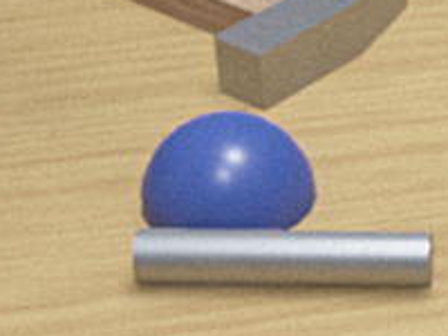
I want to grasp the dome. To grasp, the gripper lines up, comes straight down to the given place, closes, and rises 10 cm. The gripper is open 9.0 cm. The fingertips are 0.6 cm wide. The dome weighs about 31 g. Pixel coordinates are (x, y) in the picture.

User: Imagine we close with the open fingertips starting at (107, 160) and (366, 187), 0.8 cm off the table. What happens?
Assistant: It's held firmly, and lifts cleanly.
